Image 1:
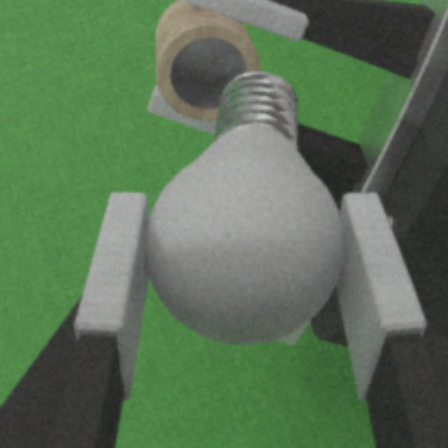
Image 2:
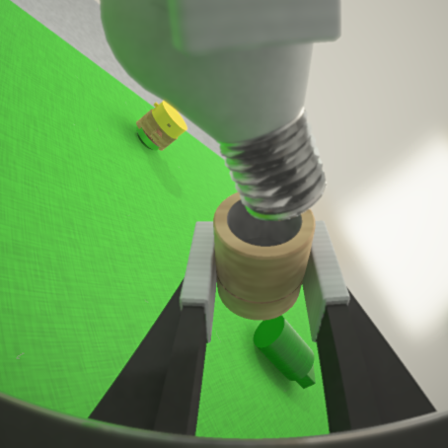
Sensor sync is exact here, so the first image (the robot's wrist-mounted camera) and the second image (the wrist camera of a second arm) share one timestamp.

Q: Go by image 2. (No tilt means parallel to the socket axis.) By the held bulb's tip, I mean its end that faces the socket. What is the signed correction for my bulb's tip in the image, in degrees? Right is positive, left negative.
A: -21°

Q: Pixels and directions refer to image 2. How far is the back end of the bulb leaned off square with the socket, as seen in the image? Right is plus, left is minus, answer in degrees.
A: -21°

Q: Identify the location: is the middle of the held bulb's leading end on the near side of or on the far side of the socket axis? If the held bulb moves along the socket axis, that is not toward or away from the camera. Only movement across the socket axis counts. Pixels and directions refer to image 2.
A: Near side

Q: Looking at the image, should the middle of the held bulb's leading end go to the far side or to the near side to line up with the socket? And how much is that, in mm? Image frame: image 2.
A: Far side, 7.1 mm

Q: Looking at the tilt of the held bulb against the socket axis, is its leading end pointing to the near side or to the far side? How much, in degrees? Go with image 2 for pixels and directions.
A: Near side, 3°

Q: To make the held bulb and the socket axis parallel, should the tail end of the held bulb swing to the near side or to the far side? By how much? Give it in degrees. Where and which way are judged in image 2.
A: Near side, 3°

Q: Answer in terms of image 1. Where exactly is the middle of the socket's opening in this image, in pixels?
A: (208, 74)

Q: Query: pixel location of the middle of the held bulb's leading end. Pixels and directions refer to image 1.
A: (259, 100)

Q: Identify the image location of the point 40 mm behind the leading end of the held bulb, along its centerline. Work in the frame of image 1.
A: (237, 303)

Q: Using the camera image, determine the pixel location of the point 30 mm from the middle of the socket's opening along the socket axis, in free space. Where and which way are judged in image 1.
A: (226, 149)

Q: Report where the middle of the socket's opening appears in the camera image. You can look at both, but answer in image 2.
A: (264, 218)

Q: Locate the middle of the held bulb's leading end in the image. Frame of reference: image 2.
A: (285, 193)

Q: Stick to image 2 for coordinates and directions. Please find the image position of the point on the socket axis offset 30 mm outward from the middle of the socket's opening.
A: (271, 72)

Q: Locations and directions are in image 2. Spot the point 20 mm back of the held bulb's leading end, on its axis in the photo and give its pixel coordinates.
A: (241, 77)

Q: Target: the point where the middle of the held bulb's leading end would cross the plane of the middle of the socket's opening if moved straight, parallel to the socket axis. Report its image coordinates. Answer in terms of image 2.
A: (279, 246)

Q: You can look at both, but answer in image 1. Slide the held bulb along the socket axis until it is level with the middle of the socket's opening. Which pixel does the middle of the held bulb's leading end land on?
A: (248, 73)
